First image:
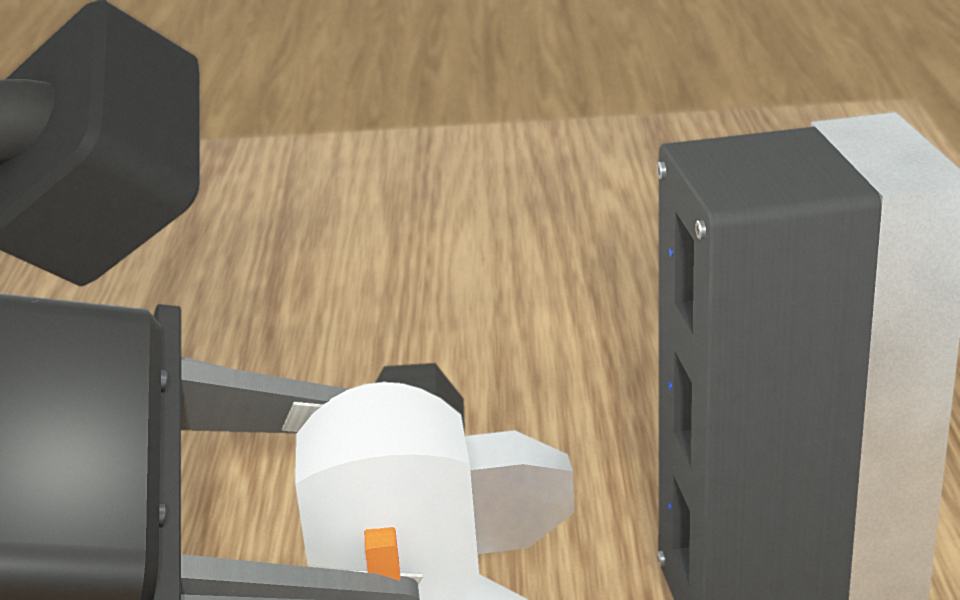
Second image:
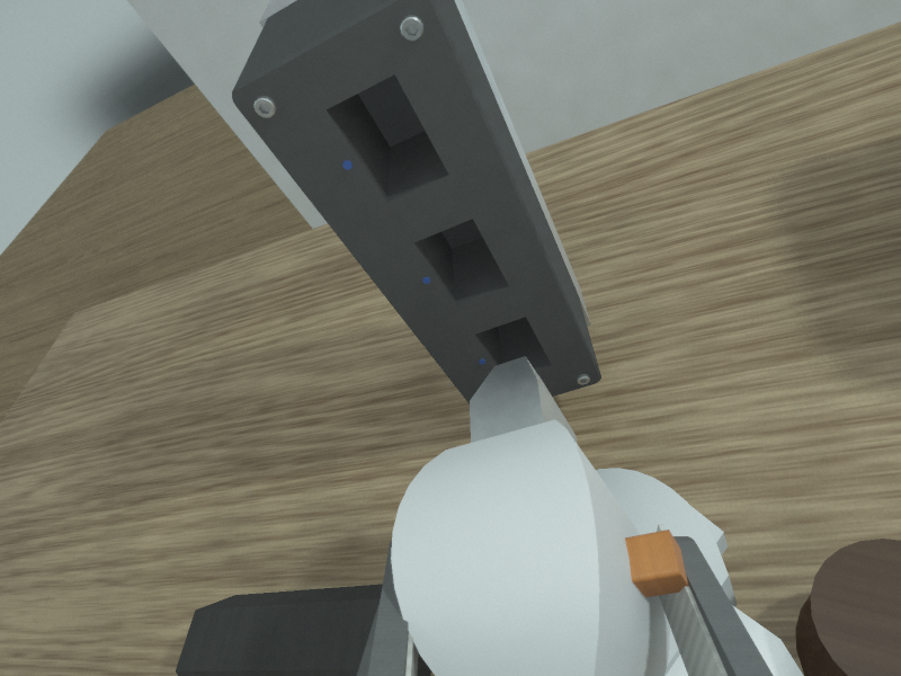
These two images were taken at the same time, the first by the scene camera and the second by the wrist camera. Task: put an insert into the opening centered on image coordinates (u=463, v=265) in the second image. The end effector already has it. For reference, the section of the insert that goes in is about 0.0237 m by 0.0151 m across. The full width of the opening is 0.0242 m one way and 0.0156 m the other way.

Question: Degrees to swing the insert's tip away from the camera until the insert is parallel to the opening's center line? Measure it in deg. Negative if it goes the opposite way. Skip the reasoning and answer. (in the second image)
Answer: 1
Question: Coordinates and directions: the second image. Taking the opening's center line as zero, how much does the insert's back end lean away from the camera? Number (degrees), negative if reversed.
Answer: 1
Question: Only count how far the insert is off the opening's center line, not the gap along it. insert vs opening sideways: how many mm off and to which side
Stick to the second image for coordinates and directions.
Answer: 10 mm, right
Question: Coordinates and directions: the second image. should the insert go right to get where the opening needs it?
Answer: no
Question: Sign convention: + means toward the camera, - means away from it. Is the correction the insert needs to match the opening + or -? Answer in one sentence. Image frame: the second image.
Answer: The correction is +.
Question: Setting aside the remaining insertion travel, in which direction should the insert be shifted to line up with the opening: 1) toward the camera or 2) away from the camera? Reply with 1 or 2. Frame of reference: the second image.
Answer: 1
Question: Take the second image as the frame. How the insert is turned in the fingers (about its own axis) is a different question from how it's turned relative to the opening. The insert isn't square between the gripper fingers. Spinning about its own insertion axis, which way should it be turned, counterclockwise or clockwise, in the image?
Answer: clockwise
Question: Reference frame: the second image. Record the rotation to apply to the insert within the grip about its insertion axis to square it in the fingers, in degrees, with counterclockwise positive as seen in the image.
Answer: -27°
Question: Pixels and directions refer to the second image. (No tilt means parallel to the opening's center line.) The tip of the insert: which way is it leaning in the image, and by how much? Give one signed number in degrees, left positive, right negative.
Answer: -2°
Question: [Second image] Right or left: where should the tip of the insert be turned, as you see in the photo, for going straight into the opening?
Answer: left
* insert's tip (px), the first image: [571, 483]
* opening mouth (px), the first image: [682, 408]
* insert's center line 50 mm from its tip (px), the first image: [363, 507]
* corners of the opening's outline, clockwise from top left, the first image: [674, 349], [692, 383], [690, 467], [673, 432]
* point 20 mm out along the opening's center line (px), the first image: [601, 419]
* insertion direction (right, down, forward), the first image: [0.99, -0.12, 0.10]
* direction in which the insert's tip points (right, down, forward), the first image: [0.99, -0.11, 0.06]
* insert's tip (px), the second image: [519, 375]
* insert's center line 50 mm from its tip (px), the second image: [545, 605]
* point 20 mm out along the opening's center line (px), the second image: [468, 322]
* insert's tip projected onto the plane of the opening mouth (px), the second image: [506, 288]
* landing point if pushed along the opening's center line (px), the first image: [689, 466]
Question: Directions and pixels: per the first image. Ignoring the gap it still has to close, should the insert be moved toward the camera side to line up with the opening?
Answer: Yes
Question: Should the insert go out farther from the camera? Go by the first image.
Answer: No
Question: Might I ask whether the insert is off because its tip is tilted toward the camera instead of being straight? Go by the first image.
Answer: Yes
